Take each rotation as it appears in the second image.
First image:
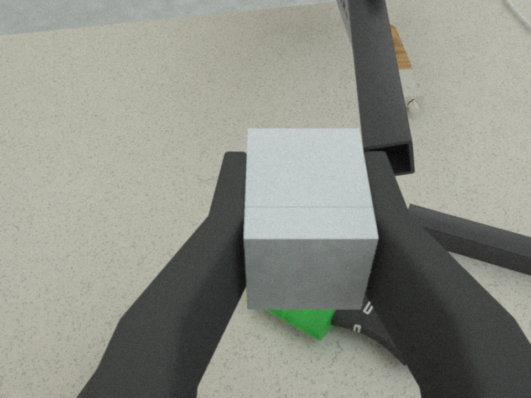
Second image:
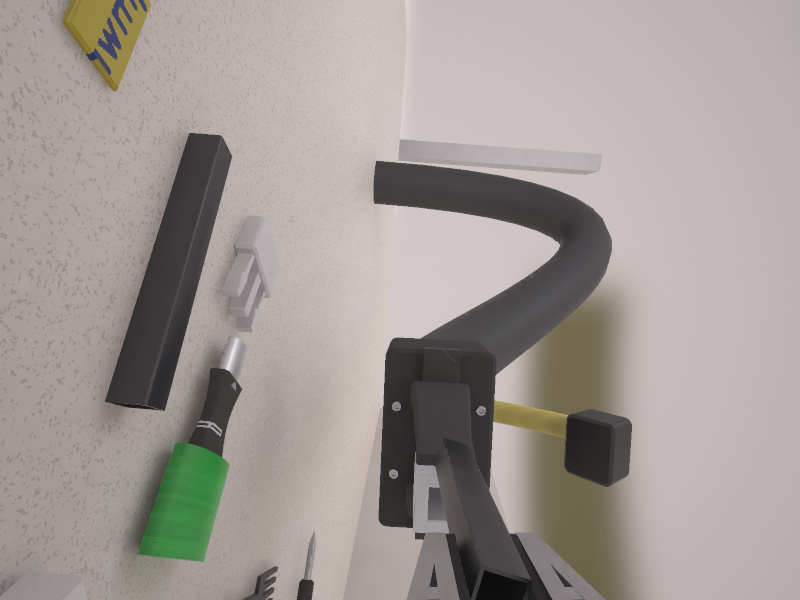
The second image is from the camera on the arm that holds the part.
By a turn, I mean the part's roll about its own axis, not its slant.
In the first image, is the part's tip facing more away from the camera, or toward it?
Toward
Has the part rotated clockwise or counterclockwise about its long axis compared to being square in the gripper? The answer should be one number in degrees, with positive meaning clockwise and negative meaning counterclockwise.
17
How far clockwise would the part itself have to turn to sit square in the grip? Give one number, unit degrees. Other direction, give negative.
-17
